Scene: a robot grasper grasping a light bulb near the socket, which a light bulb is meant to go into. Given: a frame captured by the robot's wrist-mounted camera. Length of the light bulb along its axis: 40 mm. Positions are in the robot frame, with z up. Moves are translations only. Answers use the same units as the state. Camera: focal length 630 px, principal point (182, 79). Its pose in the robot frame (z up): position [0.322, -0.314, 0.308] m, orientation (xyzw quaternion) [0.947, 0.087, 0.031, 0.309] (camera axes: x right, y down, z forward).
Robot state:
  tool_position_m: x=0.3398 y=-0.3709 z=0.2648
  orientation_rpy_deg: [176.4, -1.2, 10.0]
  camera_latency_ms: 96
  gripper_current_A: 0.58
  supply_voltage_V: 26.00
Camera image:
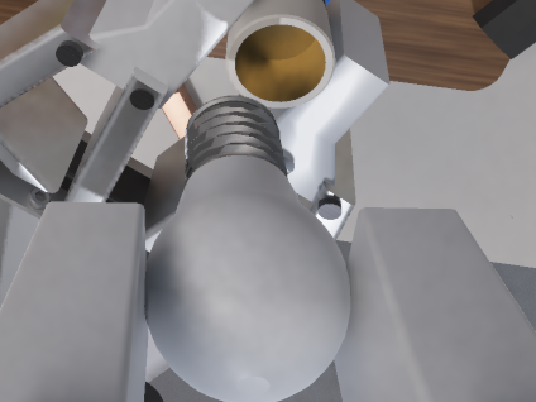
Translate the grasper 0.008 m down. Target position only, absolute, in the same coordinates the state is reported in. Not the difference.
x=0.3398 y=-0.3709 z=0.2568
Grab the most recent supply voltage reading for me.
26.00 V
